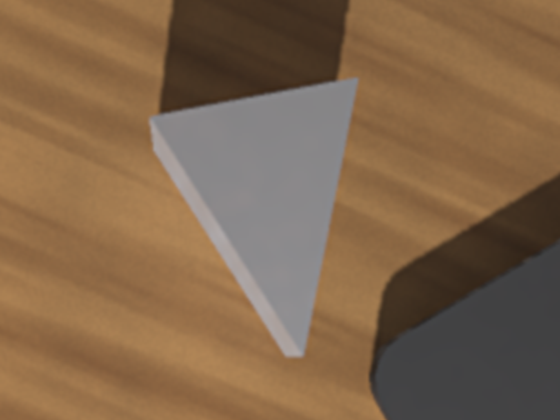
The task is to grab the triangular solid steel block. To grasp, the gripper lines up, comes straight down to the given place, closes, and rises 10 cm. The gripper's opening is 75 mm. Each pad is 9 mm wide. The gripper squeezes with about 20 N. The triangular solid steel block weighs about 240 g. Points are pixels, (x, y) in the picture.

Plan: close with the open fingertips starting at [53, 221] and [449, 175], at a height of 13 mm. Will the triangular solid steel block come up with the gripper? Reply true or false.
true
